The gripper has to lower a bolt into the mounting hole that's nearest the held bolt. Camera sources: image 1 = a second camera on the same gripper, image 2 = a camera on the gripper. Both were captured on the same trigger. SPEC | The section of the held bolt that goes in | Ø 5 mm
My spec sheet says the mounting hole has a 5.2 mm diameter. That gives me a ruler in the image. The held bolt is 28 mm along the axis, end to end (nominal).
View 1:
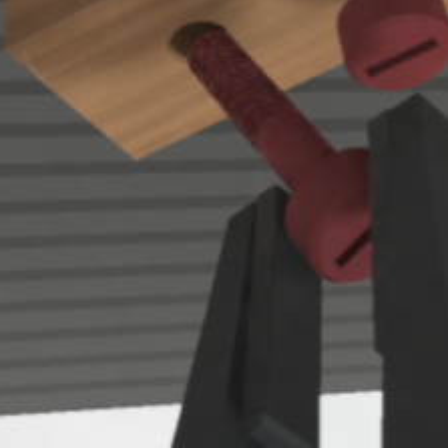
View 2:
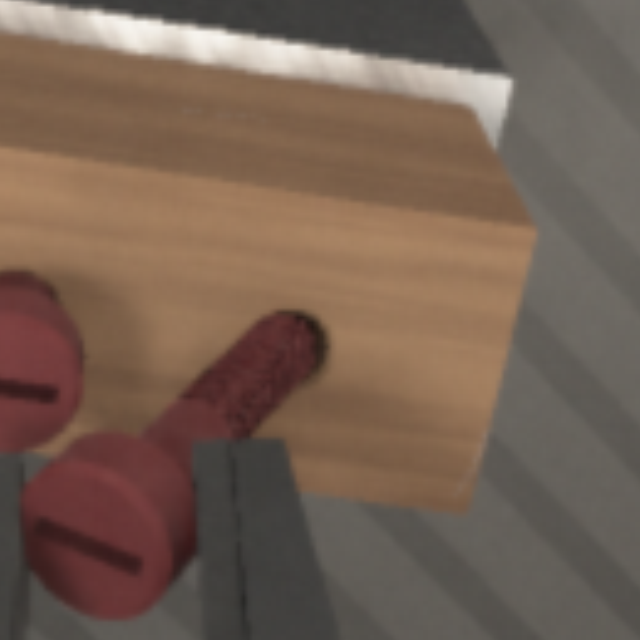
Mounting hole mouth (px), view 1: (199,43)
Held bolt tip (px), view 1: (211,53)
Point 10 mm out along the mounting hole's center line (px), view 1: (209,131)
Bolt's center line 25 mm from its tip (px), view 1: (347,209)
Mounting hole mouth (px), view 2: (290,350)
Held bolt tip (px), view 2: (282,346)
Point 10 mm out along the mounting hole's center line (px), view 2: (302,419)
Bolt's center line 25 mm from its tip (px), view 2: (114,519)
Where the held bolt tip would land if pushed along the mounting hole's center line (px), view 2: (281,339)
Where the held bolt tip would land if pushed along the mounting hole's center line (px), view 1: (209,44)
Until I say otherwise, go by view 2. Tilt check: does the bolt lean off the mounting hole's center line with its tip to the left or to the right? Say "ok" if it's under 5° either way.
Right
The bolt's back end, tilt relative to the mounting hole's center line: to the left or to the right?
Left
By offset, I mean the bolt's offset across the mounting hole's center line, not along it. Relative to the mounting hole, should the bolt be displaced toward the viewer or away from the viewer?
Away from the viewer
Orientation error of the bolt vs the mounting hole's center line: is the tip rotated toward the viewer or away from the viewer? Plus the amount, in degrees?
Away, 5°
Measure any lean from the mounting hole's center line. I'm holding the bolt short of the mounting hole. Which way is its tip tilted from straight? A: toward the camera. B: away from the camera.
B
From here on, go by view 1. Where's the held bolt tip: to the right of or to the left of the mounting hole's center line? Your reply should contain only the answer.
Right
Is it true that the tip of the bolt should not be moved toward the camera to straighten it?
No
